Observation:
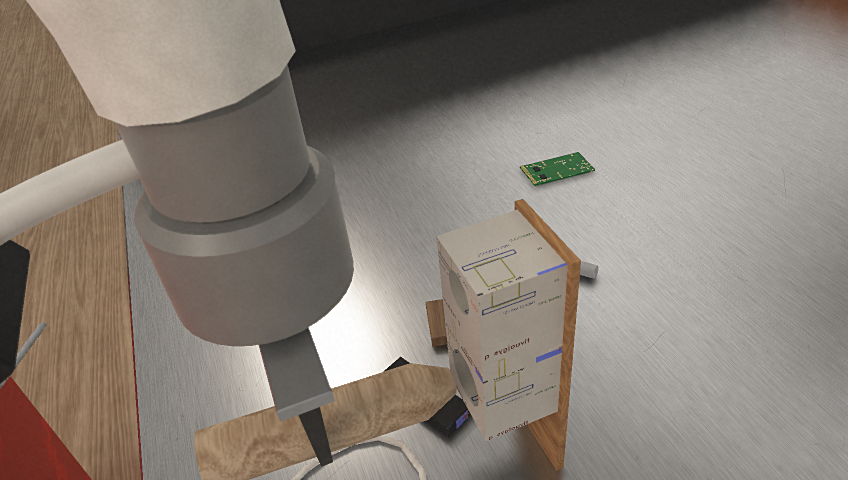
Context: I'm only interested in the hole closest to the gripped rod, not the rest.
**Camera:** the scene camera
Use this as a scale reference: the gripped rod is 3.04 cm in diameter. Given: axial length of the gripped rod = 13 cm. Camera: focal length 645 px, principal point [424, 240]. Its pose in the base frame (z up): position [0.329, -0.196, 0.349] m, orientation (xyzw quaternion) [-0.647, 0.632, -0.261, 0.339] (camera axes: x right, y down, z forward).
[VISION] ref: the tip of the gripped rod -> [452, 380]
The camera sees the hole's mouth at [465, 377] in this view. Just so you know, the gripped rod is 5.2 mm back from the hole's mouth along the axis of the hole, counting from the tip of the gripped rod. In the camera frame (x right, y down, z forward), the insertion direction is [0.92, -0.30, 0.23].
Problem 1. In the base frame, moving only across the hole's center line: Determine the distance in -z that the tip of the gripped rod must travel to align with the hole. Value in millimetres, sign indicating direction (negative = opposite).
-7.2

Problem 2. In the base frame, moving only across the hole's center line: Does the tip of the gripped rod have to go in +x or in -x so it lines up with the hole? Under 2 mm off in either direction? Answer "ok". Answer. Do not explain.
-x

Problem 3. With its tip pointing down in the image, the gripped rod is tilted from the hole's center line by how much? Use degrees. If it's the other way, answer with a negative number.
3

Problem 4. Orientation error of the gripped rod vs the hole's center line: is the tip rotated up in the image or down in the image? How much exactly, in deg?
down, 3°

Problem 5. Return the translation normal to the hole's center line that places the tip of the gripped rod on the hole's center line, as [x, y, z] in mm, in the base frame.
[-5.8, -2.8, 7.2]

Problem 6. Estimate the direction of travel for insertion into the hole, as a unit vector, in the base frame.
[0.43, -0.90, 0.00]

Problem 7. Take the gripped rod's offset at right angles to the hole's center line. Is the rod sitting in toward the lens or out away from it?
out

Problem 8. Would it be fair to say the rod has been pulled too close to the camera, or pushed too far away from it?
pushed

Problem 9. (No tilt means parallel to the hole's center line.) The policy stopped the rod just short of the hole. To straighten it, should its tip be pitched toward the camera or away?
Its tip should be pitched away from the camera.
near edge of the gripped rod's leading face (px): [454, 379]
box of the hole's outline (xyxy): [453, 348, 478, 406]
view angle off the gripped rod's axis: 80°
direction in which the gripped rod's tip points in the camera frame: [0.95, -0.26, 0.19]
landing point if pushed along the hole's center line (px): [461, 377]
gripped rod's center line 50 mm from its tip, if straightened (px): [362, 415]
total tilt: 4°
